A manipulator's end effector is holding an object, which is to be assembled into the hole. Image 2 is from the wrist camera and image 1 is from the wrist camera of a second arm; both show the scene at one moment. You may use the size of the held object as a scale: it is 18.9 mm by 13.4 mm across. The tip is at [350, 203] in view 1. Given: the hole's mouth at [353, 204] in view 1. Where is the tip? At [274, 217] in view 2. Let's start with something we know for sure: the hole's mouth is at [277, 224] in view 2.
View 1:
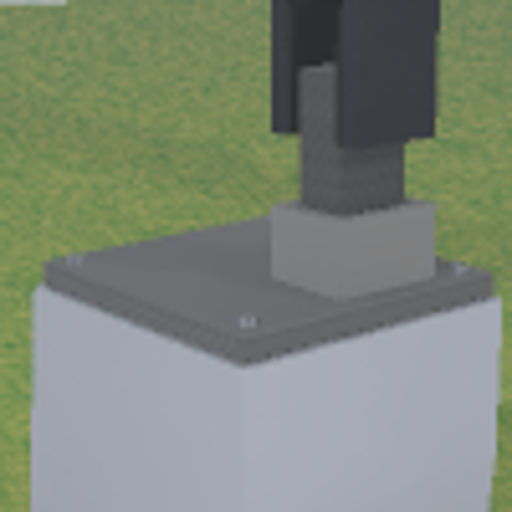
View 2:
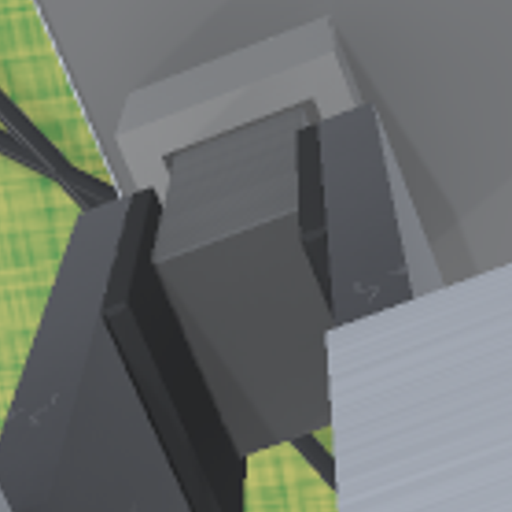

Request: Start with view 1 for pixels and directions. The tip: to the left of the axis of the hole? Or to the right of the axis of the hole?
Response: Left

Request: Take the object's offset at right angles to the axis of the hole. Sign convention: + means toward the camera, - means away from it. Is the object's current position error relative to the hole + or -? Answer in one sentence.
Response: The error is +.
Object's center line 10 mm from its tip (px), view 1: [351, 159]
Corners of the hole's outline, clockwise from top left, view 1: [293, 205], [363, 190], [414, 202], [343, 218]
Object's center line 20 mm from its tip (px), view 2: [272, 290]
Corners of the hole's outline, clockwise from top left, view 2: [161, 156], [313, 97], [391, 291], [243, 346]
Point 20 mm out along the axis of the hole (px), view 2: [277, 298]
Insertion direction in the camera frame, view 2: [-0.01, -0.31, 0.95]
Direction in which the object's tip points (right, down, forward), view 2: [0.00, -0.31, 0.95]
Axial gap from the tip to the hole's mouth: 0.2 mm
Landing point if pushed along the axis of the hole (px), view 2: [274, 216]
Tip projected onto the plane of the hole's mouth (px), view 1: [350, 204]

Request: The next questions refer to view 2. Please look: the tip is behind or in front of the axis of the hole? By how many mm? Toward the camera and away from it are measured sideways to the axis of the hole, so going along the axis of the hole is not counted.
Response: 0.8 mm in front

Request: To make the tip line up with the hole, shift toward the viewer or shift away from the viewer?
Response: Away
